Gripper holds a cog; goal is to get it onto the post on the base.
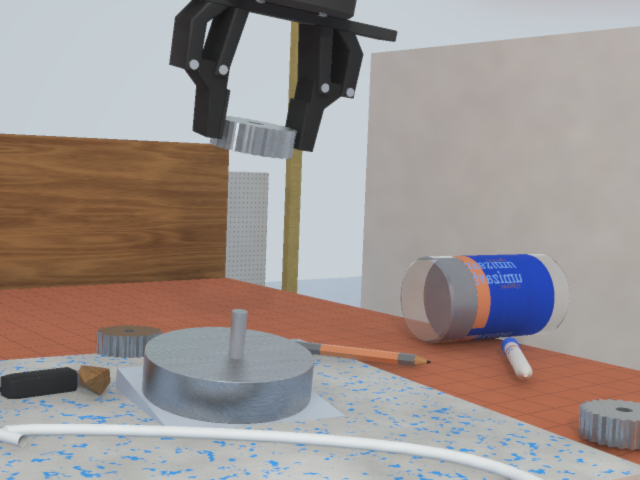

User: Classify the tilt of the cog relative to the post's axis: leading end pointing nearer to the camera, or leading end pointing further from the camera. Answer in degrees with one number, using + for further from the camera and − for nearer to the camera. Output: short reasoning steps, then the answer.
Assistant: If it were straight, the cog would be seen about 84° from end-on
It's seen about 84° from end-on
Its back end leans 84 - 84 = 0°
Answer: 0

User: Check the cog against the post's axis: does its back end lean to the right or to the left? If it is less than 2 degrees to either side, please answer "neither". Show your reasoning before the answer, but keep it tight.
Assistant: Leading end at x=250, y=150
10 mm back along its center line: x=254, y=131
If it were straight, that would be at x=252, y=130
The difference has a component of 1.8 px to the right
At about 1.95 px/mm, that's 1.8 / 1.95 = 0.9 mm
Its back end leans asin(0.9 / 10) = 5° that way, so its leading end points to the left
Answer: right
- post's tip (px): x=239, y=311
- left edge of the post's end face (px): x=232, y=310
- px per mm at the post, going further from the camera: 0.5
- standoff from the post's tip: 85.7 mm
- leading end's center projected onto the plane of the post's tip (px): x=237, y=309
